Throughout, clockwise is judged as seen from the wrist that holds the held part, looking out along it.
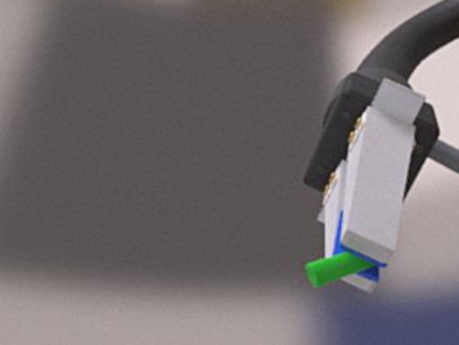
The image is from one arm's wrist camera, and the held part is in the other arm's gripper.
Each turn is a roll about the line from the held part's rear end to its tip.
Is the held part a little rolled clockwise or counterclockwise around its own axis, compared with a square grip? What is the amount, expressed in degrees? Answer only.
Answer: counterclockwise, 29°
